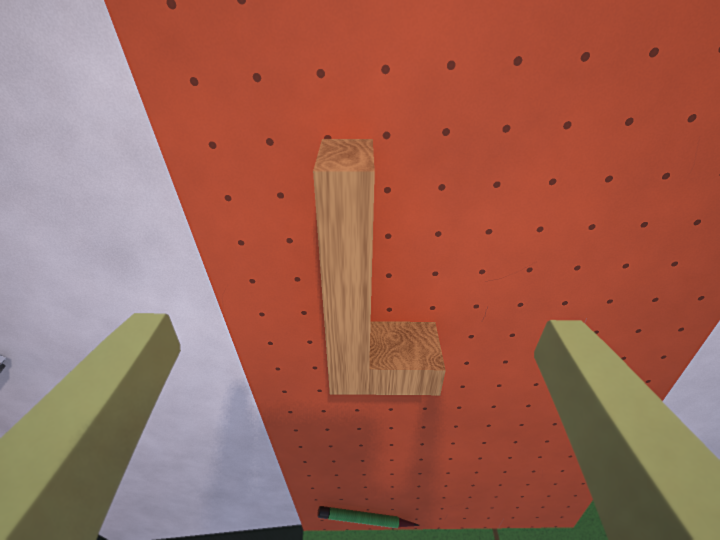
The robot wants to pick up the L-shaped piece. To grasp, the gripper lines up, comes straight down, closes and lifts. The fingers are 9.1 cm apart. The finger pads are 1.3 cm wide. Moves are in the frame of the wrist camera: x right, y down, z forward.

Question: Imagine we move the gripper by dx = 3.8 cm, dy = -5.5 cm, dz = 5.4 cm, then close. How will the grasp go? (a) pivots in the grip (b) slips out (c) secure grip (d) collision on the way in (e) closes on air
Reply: d

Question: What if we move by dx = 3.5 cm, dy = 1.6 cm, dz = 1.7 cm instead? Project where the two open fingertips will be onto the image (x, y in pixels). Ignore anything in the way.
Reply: (322, 376) and (631, 381)

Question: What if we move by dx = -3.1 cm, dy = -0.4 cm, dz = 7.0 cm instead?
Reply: (183, 294) and (392, 298)
